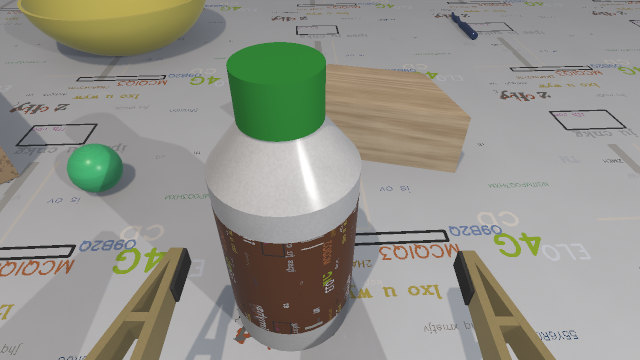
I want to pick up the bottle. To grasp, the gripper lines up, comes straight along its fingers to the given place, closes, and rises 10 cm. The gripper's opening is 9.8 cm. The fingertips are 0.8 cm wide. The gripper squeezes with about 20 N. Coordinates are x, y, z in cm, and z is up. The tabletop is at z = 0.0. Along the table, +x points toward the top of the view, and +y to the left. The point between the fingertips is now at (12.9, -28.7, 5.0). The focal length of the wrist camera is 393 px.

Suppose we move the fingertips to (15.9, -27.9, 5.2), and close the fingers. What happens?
It's held firmly, and lifts cleanly.
